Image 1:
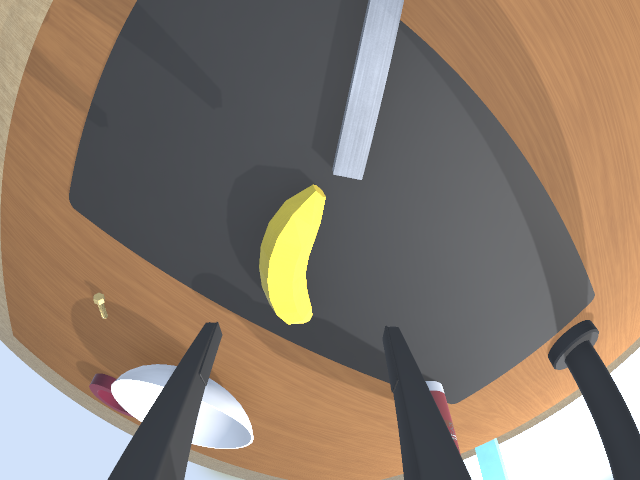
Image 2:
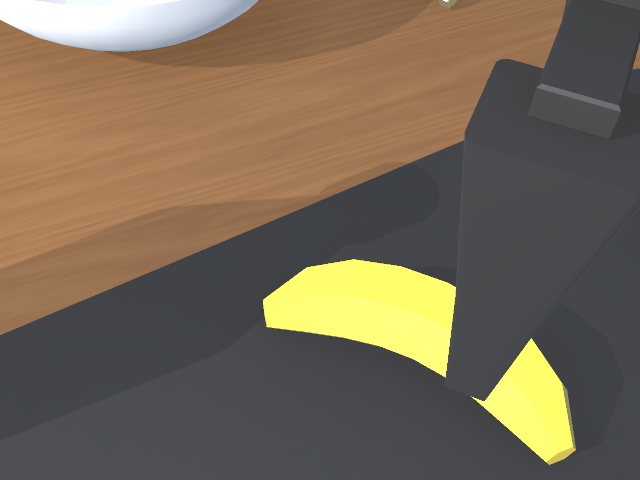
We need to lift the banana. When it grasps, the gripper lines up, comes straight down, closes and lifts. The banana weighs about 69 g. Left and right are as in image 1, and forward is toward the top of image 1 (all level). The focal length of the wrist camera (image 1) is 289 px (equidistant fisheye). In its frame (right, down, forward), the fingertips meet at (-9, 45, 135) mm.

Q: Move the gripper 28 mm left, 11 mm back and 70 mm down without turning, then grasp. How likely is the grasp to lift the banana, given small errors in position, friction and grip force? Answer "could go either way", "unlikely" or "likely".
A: could go either way

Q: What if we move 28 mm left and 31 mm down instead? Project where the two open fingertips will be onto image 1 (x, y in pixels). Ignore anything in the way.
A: (190, 287) and (325, 291)

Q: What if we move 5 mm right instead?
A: (229, 328) and (392, 331)
